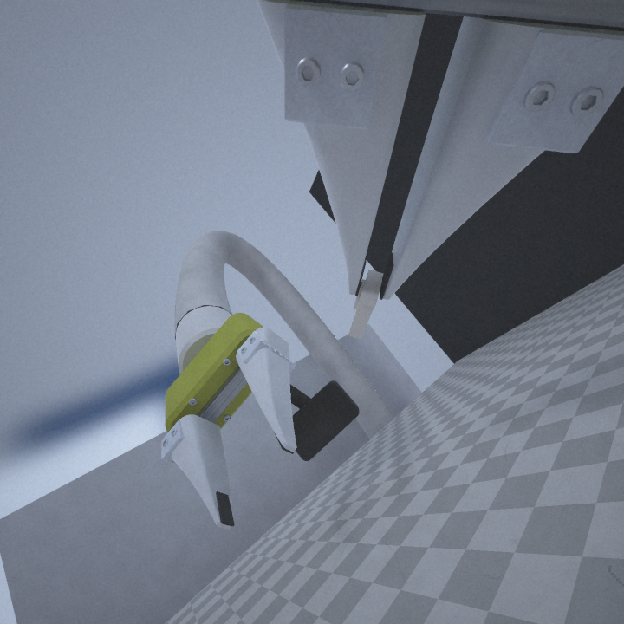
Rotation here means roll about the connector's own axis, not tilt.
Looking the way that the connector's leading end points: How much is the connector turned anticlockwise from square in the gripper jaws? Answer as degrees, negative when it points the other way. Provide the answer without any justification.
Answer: -11
